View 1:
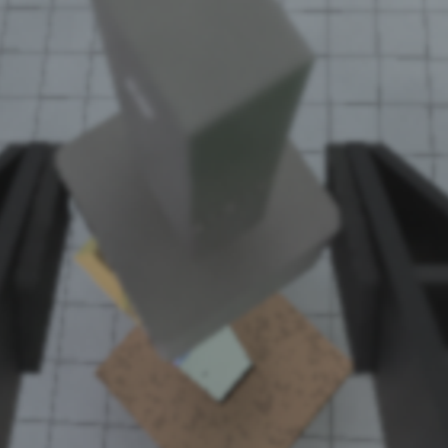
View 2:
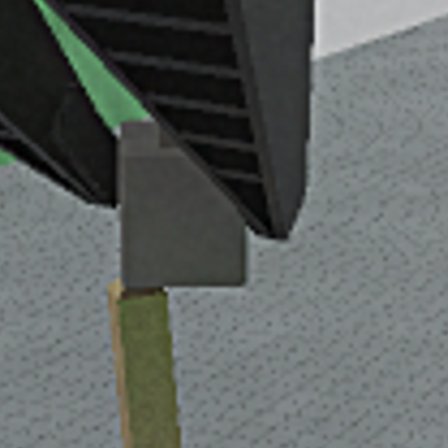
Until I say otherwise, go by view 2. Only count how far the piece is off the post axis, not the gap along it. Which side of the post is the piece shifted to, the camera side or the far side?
The camera side, 3.1 mm.
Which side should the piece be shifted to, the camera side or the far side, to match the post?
The far side, 3.1 mm.
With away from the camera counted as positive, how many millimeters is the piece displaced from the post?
-3.1 mm
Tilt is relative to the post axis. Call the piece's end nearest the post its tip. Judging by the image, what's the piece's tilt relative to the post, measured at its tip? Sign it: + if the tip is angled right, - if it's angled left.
-4°
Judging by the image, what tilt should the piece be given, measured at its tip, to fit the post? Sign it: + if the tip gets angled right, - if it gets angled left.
4°
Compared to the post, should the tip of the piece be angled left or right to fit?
Right.
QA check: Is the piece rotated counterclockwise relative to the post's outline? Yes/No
No
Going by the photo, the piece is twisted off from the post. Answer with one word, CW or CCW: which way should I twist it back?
CCW
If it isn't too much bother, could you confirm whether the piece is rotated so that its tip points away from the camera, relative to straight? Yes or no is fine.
Yes
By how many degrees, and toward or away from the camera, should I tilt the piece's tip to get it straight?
5 degrees, toward the camera.
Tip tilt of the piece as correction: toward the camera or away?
As correction, the tip should be tilted 5° toward the camera.
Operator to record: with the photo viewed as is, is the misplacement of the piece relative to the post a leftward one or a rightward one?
Rightward
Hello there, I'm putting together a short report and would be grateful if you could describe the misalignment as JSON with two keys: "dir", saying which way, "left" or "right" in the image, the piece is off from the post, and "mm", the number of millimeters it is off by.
{"dir": "right", "mm": 7.1}
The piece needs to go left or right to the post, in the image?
Left
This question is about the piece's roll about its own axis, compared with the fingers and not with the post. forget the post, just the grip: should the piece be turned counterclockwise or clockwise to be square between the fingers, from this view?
clockwise
